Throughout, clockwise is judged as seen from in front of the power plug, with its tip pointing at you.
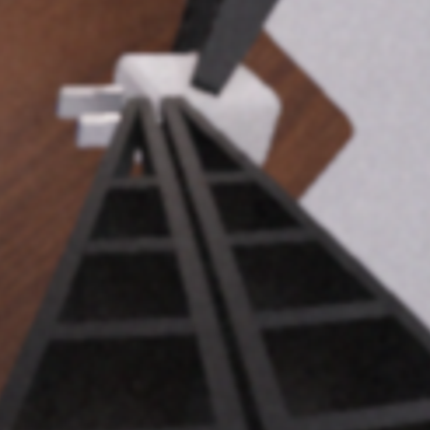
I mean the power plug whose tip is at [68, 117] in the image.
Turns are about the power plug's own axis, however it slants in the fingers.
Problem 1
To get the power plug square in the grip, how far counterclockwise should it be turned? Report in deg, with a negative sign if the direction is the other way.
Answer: -30
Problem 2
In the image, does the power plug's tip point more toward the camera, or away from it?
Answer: toward
